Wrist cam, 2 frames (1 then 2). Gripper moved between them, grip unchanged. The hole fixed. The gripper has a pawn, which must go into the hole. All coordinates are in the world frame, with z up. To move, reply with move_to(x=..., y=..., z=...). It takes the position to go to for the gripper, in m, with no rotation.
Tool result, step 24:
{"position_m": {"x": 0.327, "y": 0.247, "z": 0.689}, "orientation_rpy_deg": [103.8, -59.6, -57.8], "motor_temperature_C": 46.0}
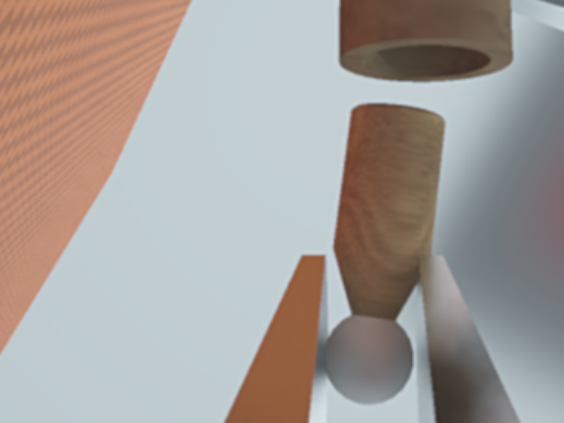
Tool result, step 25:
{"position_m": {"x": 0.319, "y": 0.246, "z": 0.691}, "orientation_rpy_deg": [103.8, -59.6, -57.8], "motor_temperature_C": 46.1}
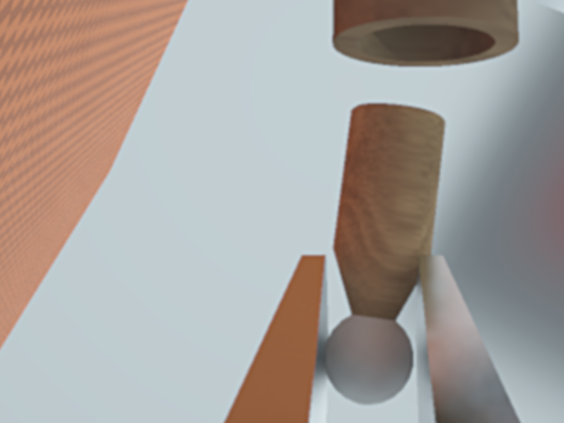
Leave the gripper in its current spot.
move_to(x=0.319, y=0.246, z=0.691)
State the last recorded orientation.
[103.8, -59.6, -57.8]
